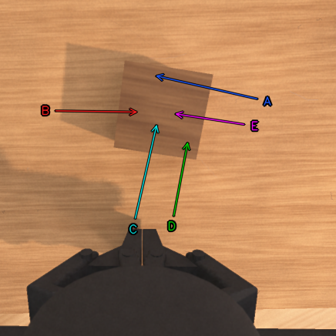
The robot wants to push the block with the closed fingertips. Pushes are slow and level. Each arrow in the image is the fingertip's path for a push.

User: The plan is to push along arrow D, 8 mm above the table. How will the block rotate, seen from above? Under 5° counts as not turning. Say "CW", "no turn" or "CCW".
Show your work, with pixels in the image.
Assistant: The push goes from [173, 215] to [187, 143].
In the image, it goes mostly up.
The center of mass is at [160, 112].
The push's line passes right of the center of mass.
Pushing up, right of the center of mass, turns it counterclockwise.
Answer: CCW
